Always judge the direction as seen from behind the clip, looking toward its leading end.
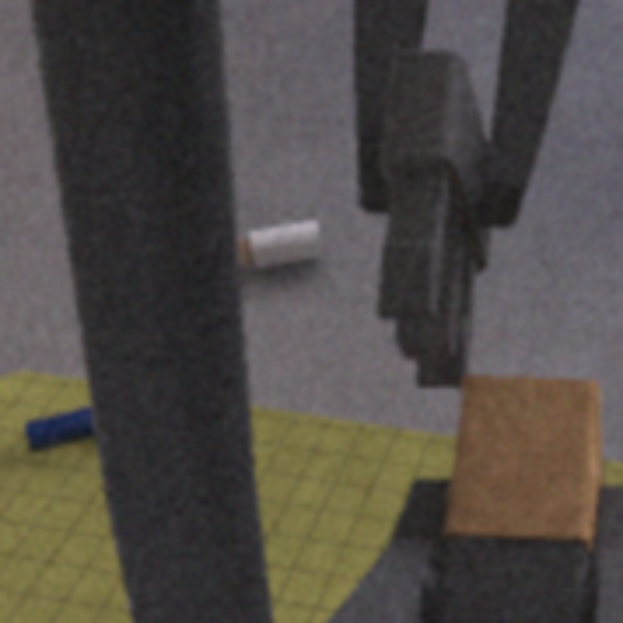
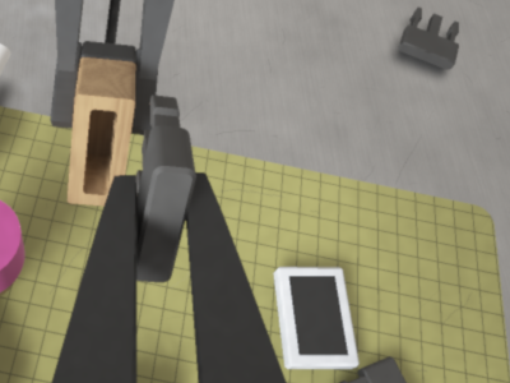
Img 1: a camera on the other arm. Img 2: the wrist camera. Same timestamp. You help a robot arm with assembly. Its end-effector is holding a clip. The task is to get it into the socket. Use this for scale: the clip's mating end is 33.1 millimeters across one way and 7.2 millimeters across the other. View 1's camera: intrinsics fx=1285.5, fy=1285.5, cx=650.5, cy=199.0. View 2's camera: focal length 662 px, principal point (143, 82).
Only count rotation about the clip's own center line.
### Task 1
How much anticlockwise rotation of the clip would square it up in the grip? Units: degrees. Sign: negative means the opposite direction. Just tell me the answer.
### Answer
11
